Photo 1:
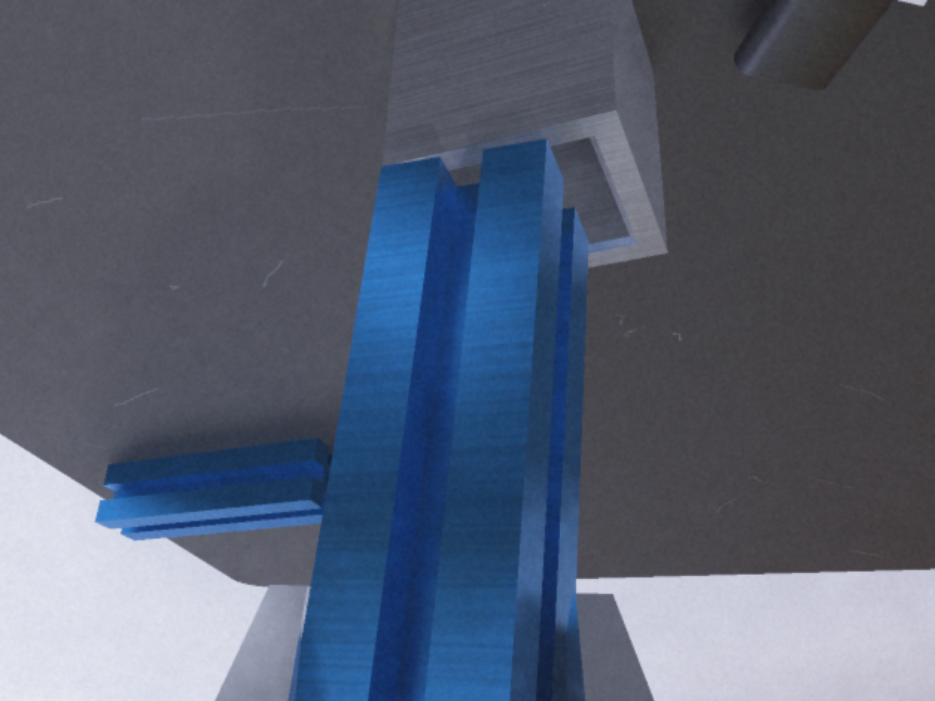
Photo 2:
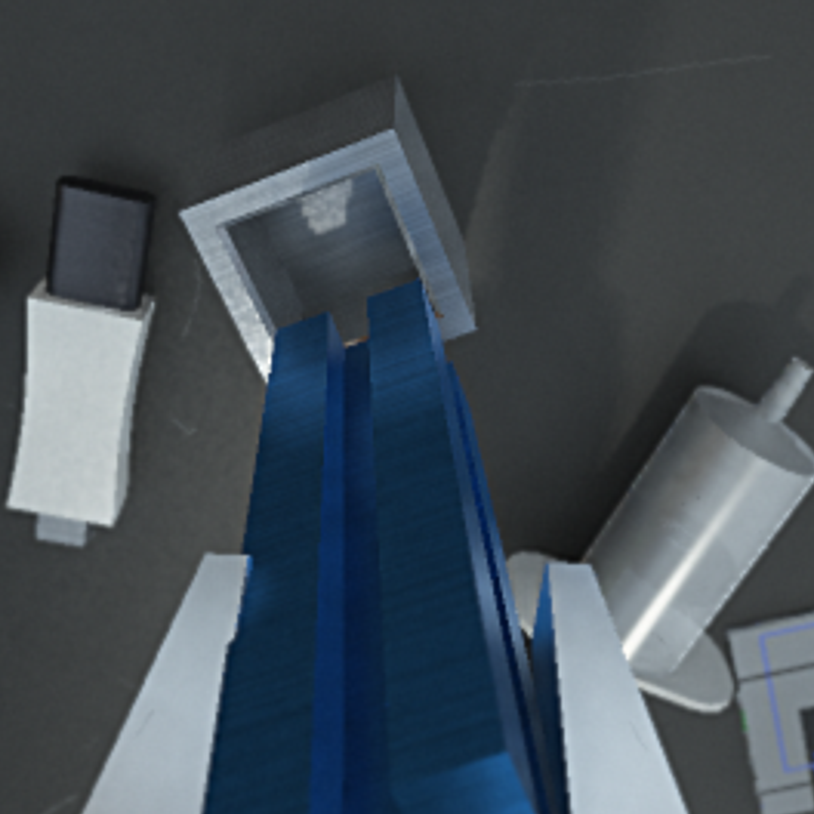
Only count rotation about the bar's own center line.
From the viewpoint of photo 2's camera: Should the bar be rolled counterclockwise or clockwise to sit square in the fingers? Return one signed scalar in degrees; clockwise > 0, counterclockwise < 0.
+21
